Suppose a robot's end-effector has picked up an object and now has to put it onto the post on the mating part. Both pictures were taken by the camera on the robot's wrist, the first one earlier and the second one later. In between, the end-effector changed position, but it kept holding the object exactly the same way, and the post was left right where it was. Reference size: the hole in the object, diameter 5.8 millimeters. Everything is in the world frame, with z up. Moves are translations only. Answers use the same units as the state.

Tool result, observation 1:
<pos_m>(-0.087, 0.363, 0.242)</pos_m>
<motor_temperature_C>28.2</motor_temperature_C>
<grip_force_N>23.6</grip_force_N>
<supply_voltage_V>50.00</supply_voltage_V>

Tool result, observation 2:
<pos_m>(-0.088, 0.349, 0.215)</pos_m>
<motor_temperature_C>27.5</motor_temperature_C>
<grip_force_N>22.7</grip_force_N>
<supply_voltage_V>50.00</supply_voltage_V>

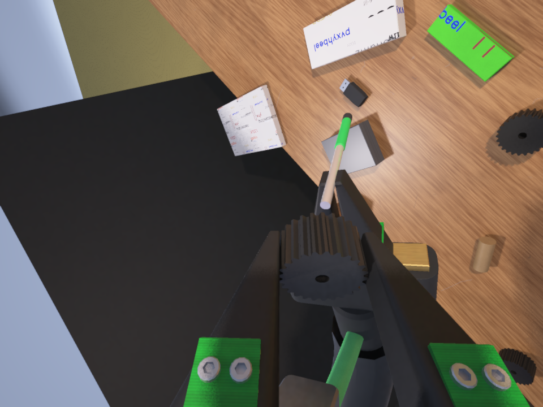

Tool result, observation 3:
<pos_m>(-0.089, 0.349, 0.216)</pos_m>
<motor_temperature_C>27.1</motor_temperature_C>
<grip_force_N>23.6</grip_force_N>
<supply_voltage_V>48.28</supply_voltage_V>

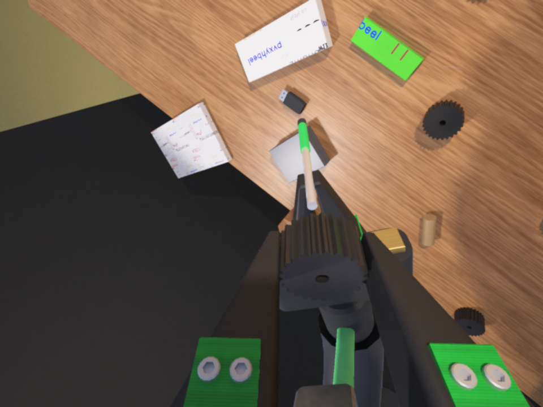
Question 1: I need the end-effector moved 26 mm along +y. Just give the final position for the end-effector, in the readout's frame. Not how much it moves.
(-0.089, 0.375, 0.216)
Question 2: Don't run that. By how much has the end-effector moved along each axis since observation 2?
(-0.001, 0.000, 0.001)
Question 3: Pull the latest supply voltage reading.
48.28 V
